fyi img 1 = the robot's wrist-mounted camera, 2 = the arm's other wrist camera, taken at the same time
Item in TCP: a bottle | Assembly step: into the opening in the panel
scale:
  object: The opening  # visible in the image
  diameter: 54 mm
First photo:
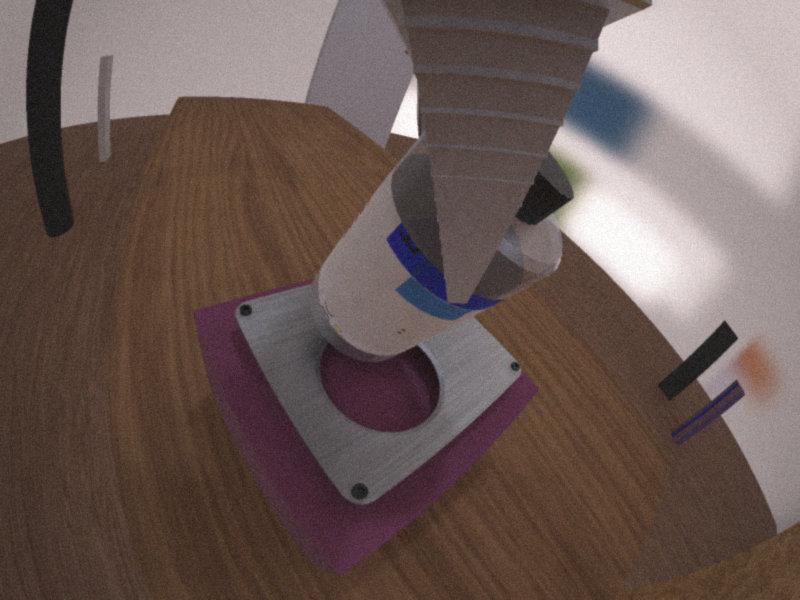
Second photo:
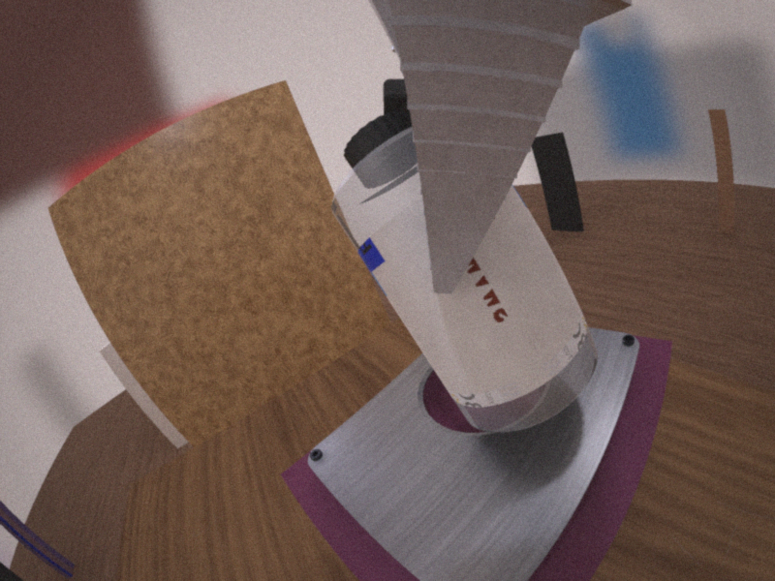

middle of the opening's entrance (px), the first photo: (383, 372)
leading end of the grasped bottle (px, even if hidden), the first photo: (363, 306)
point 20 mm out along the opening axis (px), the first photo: (399, 344)
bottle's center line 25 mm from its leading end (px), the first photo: (392, 281)
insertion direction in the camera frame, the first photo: [-0.34, 0.70, 0.63]
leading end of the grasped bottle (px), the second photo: (530, 381)
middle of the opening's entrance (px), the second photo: (482, 379)
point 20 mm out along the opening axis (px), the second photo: (472, 342)
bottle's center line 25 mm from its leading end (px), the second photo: (498, 321)
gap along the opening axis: 12.6 mm
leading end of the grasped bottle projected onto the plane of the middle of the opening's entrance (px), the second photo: (533, 404)
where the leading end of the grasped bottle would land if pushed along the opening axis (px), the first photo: (356, 325)

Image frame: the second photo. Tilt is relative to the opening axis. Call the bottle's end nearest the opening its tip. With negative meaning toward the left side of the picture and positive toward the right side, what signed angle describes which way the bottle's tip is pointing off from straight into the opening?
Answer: +15.5°

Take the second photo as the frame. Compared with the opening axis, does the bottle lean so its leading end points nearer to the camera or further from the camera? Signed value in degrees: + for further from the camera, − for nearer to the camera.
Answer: -15.4

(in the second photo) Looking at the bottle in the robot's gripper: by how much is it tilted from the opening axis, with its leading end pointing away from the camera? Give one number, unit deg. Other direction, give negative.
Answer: -15.4

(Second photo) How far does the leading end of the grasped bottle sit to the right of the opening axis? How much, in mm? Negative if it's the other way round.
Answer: +17.7

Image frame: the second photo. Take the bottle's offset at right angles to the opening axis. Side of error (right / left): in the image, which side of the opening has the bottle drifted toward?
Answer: Right

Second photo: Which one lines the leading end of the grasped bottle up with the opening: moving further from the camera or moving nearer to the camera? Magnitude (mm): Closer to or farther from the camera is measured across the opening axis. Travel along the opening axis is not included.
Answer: 20.2 mm further

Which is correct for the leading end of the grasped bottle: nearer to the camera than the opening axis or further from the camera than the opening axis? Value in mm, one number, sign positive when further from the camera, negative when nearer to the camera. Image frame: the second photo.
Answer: -20.2

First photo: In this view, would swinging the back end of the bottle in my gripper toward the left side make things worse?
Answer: No

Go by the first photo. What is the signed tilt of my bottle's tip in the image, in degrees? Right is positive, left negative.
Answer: -17.0°
